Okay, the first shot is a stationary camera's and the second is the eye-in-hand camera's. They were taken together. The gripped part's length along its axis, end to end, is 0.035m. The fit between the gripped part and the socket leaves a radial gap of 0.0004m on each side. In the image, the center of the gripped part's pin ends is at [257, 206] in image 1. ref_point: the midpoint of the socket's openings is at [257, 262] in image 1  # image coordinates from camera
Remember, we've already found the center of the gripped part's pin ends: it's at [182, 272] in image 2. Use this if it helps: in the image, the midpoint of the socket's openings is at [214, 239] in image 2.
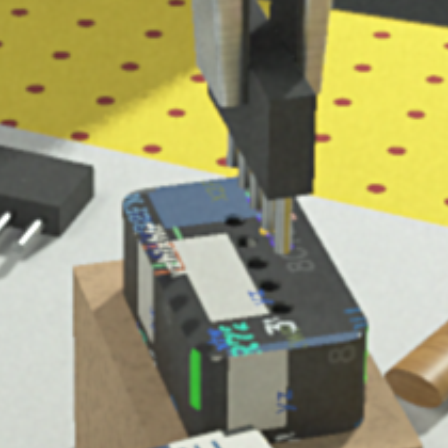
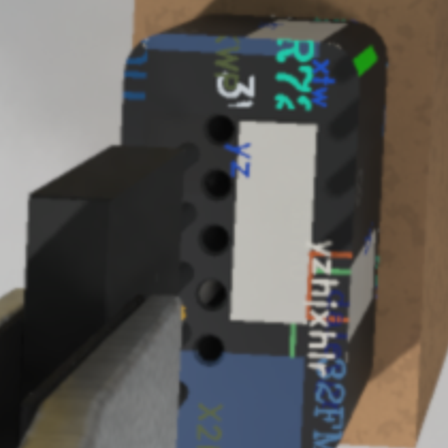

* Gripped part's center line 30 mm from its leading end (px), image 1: [260, 68]
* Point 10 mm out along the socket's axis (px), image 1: [258, 218]
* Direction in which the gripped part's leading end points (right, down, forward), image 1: [0.02, 0.88, 0.48]
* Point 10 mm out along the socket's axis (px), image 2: [189, 263]
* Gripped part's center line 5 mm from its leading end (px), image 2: [168, 286]
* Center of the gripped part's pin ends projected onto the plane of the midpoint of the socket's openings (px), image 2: [214, 241]
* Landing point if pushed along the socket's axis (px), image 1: [256, 262]
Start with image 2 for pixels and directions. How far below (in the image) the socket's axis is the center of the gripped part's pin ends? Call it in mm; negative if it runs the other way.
0.3
